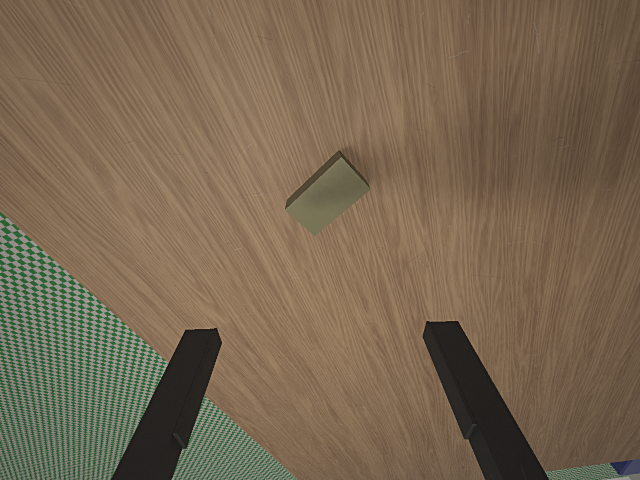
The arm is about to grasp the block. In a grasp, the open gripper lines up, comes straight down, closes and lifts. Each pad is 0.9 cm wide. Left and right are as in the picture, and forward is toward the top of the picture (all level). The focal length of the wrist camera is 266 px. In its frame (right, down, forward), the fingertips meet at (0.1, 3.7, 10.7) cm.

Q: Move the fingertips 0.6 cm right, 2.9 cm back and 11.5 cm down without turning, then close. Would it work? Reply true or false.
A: false

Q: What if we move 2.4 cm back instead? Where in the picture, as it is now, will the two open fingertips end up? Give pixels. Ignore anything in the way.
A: (230, 369) and (413, 363)

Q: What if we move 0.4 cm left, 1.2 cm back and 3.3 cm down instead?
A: (235, 297) and (390, 292)

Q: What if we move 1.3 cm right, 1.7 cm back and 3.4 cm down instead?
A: (269, 302) and (419, 297)

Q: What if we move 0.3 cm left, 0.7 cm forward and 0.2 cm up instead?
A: (205, 327) and (421, 320)

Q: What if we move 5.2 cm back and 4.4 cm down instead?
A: (257, 329) and (383, 325)

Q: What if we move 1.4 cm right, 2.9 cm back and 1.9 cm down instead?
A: (269, 340) and (426, 335)

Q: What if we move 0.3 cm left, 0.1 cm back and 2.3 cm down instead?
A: (228, 295) and (400, 289)
